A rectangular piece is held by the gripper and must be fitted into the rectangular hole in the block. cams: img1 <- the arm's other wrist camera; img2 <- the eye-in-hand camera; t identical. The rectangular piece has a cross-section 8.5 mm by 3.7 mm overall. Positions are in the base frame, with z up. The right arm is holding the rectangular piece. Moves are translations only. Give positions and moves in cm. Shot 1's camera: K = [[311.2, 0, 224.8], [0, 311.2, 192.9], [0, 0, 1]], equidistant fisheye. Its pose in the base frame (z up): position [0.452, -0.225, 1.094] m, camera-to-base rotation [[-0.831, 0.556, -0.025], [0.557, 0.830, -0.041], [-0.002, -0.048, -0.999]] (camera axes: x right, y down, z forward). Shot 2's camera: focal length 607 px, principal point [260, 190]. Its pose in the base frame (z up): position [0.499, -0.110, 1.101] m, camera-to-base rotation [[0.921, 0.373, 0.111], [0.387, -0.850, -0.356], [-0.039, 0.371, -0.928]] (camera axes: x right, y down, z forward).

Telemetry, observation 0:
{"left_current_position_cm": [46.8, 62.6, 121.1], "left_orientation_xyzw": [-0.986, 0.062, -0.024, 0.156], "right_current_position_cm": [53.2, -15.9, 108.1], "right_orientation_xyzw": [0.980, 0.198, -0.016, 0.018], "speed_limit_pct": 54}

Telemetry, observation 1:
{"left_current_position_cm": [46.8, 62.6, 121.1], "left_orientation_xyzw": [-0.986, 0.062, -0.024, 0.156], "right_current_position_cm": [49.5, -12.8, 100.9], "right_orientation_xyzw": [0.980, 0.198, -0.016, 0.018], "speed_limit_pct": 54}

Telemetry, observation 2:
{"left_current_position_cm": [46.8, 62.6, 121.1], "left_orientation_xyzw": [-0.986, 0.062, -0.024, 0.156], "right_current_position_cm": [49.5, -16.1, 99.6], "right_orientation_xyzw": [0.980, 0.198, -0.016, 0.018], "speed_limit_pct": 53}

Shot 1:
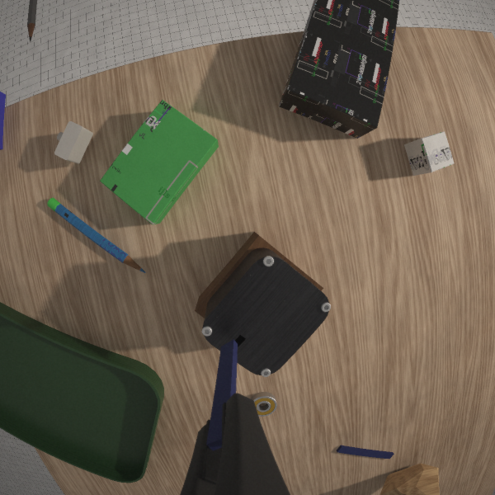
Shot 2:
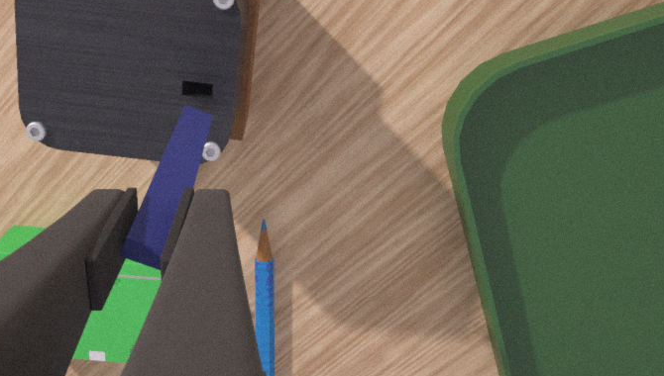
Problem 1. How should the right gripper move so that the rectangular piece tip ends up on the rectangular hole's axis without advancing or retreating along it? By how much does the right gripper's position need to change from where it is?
[-0.3, 0.5, 0.0]

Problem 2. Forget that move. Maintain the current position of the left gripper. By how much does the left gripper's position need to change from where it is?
[0.0, 0.0, 0.0]
